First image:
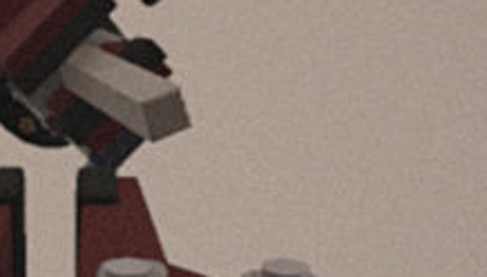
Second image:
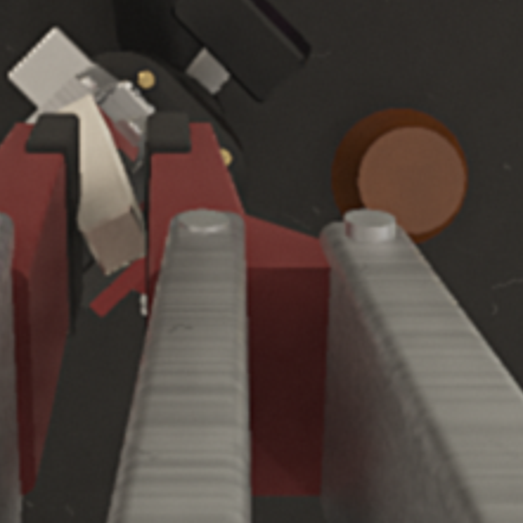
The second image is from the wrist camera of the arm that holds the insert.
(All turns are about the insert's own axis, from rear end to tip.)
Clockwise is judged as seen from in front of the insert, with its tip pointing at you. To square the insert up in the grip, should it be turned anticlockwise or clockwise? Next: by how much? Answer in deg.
25.1° anticlockwise
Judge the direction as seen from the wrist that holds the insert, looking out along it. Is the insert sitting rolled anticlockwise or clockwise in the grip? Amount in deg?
25.1° anticlockwise
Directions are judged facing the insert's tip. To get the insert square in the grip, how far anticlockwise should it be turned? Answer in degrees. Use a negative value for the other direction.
25.1
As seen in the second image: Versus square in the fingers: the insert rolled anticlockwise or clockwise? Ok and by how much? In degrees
25.1° anticlockwise
